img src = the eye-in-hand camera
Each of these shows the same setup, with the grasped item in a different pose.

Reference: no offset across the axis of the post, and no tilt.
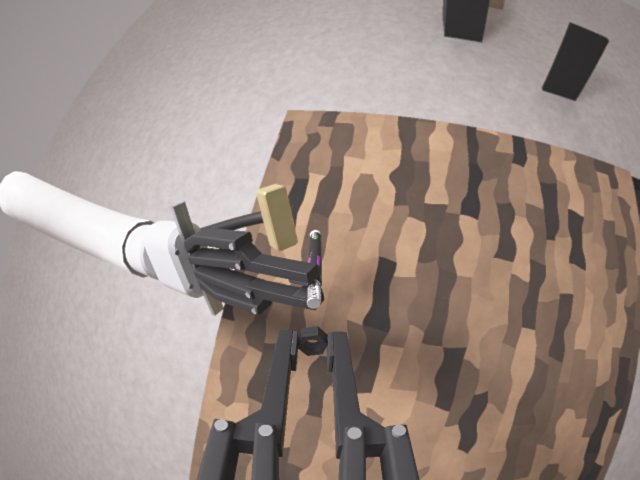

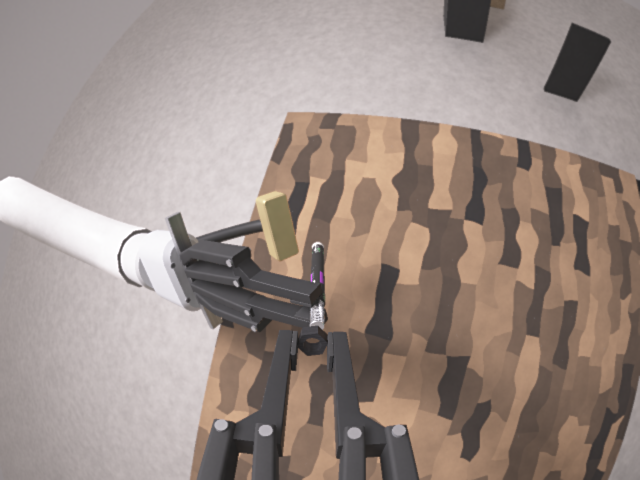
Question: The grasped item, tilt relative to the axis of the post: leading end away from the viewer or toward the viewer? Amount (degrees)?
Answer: Away, 6°
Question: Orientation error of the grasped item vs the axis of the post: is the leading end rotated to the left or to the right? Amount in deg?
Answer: Right, 1°
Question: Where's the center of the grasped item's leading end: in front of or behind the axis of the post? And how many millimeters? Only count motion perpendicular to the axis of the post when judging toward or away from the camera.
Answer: In front, 4.2 mm

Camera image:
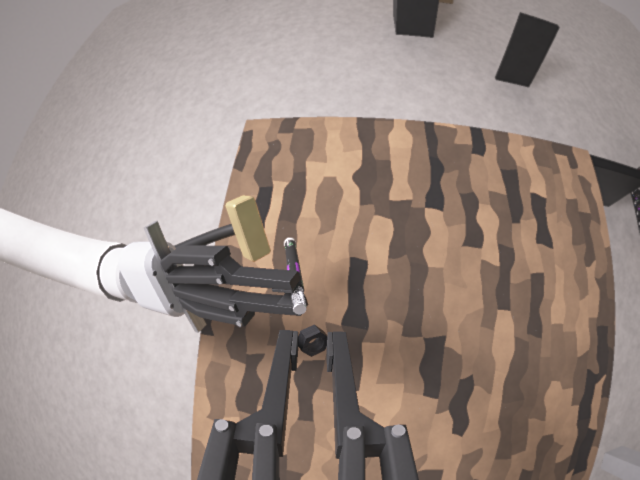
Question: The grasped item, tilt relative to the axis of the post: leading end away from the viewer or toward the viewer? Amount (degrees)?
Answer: 0°
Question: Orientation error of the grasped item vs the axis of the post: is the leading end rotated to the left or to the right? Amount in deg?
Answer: Left, 18°
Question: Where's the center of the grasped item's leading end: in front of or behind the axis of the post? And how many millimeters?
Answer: In front, 4.3 mm

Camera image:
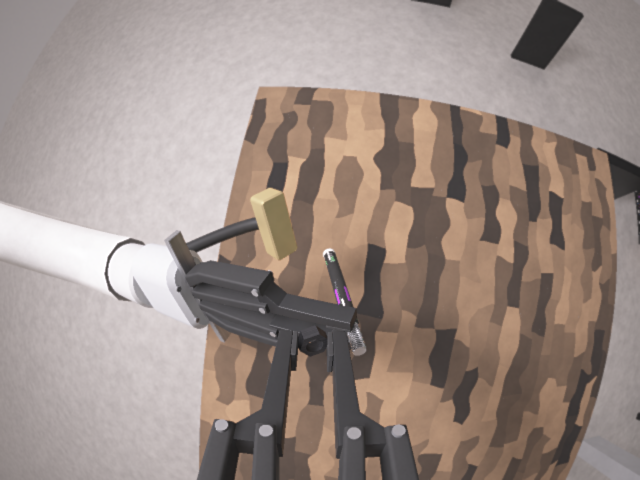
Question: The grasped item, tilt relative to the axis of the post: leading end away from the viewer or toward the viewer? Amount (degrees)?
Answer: Away, 5°
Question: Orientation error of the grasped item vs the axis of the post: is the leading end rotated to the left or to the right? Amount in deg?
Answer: Left, 10°
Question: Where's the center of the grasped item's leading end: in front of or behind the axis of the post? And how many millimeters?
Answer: In front, 25.2 mm

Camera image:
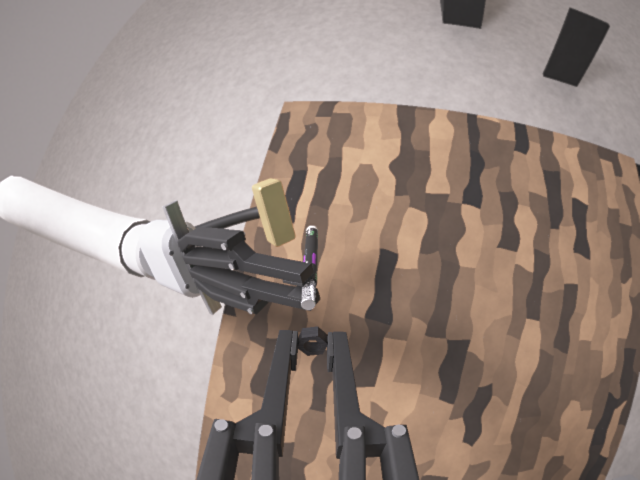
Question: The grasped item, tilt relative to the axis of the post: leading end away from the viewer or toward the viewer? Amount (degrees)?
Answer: 0°
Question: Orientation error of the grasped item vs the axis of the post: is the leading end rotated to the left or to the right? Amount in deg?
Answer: 0°
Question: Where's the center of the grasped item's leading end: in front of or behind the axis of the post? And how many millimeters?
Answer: Behind, 1.9 mm
